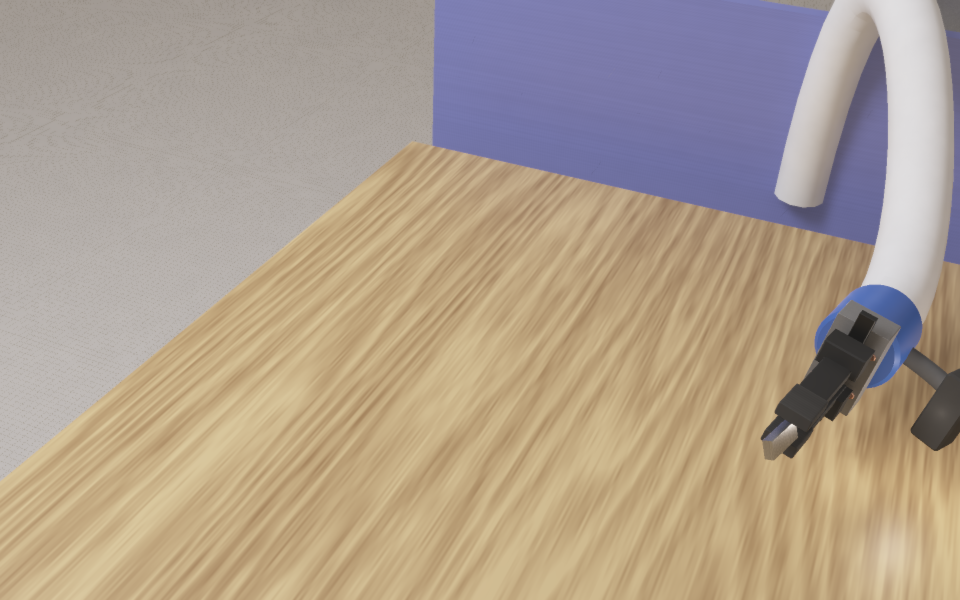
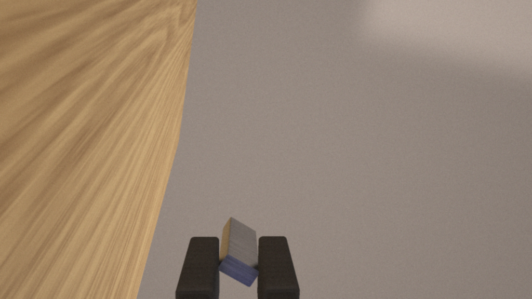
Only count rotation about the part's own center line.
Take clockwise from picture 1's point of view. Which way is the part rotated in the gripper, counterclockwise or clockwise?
Counterclockwise
